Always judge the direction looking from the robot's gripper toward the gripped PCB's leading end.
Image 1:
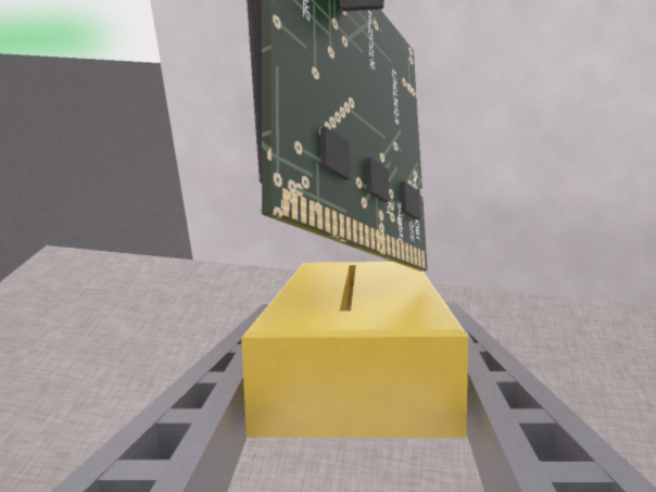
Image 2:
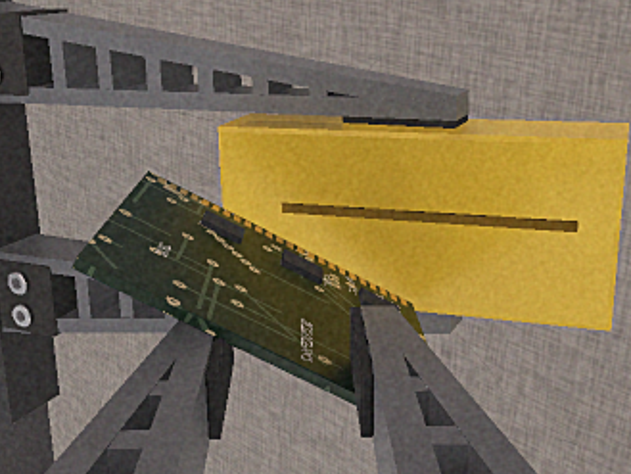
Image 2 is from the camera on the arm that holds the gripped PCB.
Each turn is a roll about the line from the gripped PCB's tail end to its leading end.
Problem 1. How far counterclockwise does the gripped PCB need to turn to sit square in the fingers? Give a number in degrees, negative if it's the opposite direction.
29

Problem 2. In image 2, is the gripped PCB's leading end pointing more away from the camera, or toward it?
away

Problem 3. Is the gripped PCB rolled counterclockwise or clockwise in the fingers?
clockwise
